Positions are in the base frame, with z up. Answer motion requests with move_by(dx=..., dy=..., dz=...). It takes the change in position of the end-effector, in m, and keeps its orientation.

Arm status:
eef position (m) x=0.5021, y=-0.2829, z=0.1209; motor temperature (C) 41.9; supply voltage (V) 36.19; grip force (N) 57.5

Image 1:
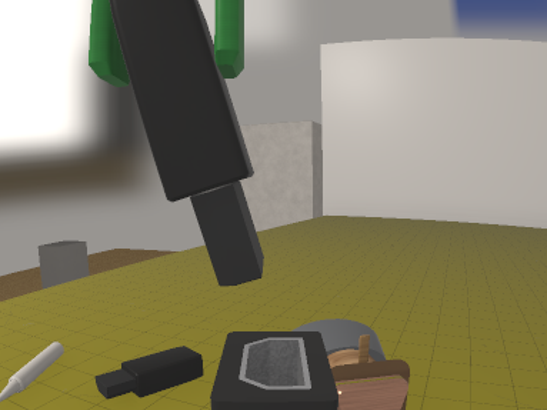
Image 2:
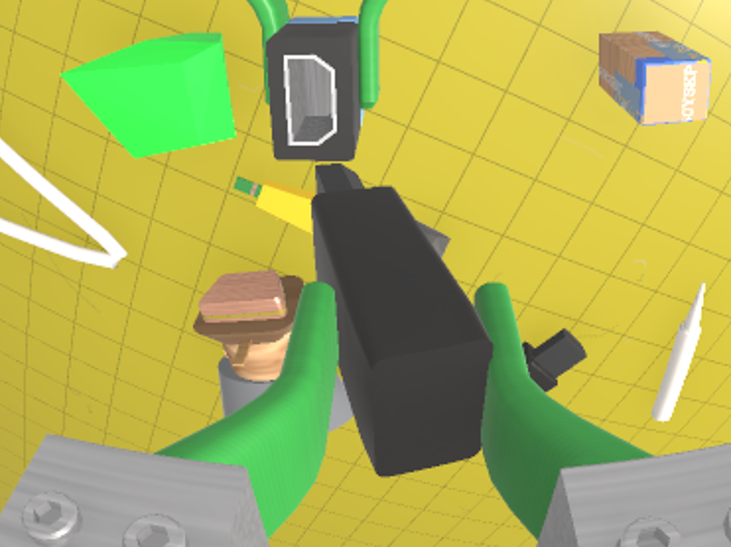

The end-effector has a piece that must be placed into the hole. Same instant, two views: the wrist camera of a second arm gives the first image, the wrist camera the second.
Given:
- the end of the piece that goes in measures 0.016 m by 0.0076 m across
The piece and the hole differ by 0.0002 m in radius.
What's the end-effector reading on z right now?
0.1209 m

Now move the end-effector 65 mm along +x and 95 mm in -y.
move_by(dx=0.0650, dy=-0.0950, dz=0.0000)
